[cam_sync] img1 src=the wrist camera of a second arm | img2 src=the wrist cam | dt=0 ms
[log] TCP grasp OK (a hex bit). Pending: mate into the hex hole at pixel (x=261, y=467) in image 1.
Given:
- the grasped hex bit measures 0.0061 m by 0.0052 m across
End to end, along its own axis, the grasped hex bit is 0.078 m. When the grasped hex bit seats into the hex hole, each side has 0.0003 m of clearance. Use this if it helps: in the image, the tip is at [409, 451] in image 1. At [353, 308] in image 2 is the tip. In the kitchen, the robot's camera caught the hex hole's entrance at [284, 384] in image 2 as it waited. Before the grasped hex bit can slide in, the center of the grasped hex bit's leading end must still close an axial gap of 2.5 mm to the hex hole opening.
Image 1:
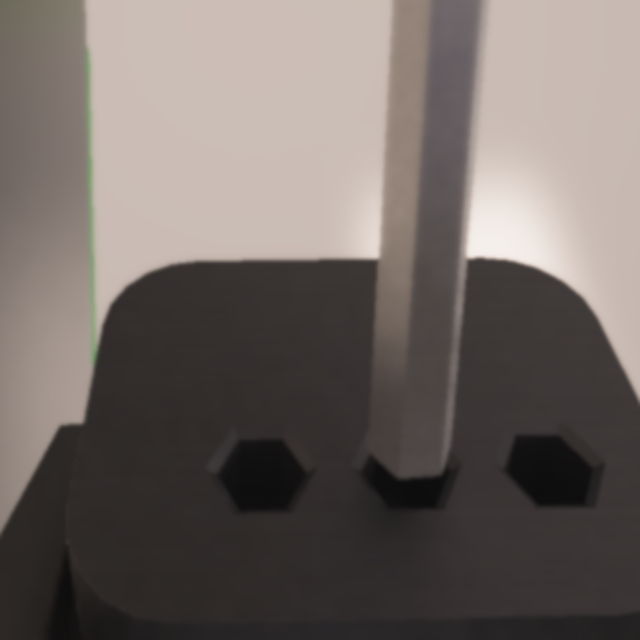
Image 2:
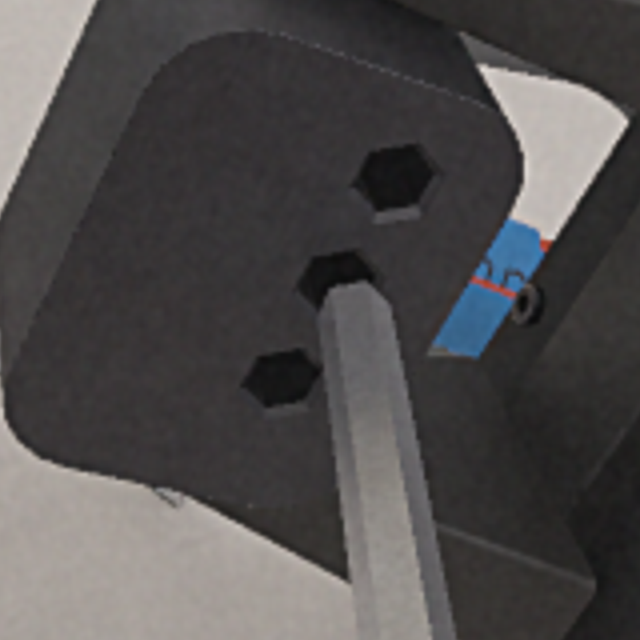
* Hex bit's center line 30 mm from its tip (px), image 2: [393, 555]
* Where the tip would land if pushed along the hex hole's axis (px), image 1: [406, 475]
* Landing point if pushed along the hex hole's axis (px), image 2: [346, 290]
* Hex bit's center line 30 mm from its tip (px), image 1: [437, 60]

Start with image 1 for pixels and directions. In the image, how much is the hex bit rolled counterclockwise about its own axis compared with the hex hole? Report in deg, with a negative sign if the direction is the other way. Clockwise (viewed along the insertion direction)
+5

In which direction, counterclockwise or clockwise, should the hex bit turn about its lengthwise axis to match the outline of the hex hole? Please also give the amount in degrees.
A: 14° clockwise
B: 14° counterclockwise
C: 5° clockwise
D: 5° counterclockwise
C

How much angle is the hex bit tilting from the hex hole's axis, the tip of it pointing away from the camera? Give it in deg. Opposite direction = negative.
-8

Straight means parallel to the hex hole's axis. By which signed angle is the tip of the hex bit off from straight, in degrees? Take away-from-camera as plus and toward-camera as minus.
-8°
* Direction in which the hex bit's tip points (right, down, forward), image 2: [-0.09, -0.47, 0.88]
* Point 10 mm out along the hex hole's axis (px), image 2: [306, 462]
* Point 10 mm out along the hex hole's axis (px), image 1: [261, 368]

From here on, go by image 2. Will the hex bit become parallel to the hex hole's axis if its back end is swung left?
No

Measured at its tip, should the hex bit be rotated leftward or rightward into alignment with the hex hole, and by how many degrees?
Leftward, 6°
